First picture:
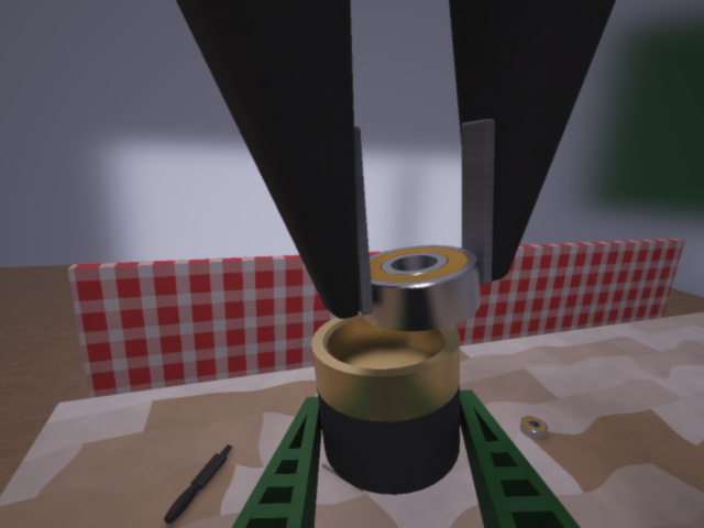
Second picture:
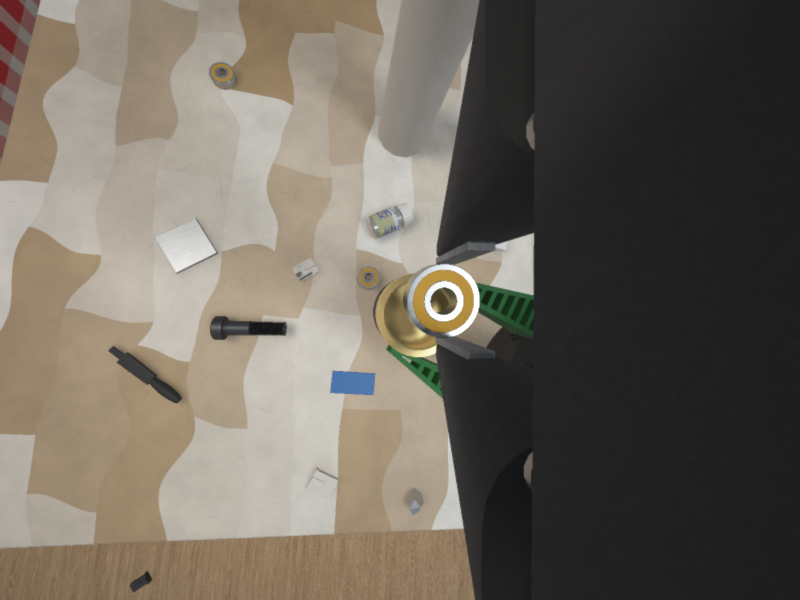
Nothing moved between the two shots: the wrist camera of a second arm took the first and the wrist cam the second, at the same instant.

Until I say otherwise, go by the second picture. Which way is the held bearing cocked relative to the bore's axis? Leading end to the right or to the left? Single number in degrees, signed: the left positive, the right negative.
0
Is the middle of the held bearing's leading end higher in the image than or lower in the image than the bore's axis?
higher
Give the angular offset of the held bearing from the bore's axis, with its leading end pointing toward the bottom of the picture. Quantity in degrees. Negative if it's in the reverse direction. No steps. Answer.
-5
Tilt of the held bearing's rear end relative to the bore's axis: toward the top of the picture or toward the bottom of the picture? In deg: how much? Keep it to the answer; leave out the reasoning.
5° down
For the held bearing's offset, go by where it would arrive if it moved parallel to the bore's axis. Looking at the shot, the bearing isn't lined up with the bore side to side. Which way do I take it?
Left
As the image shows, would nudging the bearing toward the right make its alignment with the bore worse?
Yes
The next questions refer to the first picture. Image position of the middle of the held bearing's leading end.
(418,302)
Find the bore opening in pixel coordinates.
(384,335)
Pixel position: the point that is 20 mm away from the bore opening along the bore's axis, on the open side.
(379,255)
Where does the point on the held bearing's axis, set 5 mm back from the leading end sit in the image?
(416,282)
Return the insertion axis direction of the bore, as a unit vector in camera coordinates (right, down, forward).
[0.08, 0.96, 0.28]
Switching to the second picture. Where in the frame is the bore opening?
(419,314)
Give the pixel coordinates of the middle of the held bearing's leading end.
(437,299)
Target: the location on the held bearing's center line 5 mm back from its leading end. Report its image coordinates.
(440,300)
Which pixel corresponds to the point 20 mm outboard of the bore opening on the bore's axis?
(430,317)
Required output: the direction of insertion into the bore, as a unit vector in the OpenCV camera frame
[-0.14, 0.00, 0.99]
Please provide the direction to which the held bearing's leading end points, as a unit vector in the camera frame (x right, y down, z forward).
[-0.14, -0.08, 0.99]
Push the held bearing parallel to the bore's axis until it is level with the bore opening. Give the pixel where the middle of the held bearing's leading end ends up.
(431,299)
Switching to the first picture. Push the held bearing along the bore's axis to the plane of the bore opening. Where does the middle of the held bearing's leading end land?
(419,337)
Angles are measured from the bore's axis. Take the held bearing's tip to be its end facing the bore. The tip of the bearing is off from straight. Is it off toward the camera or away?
away
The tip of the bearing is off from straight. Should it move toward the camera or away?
toward
